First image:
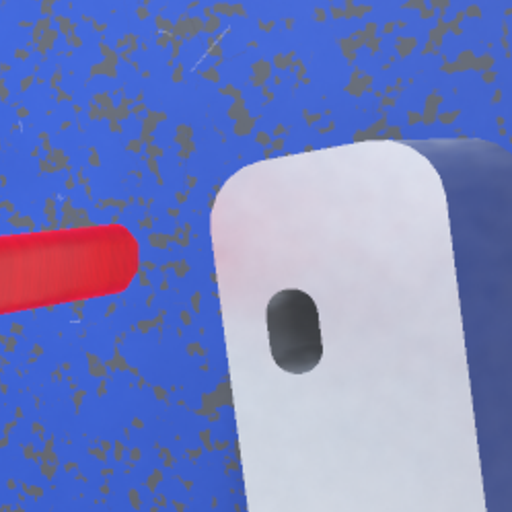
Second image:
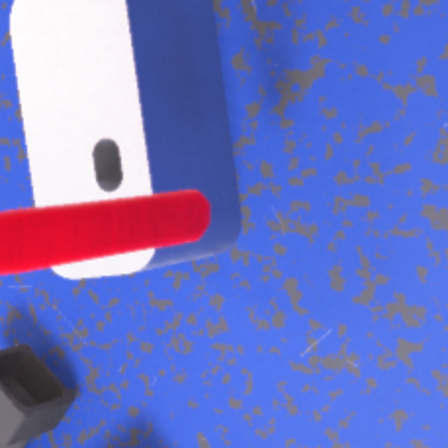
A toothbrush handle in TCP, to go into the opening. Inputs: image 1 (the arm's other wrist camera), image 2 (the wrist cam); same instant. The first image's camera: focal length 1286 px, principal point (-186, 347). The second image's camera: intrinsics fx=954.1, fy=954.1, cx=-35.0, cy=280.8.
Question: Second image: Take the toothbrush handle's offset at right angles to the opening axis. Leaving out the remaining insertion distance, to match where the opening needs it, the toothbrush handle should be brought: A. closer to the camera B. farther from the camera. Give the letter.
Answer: B
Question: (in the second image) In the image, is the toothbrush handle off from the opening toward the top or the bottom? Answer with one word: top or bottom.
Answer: bottom
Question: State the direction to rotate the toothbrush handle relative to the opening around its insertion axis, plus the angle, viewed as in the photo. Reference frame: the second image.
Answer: counterclockwise, 12°
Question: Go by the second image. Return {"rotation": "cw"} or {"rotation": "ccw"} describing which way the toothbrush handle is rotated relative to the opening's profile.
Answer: {"rotation": "cw"}
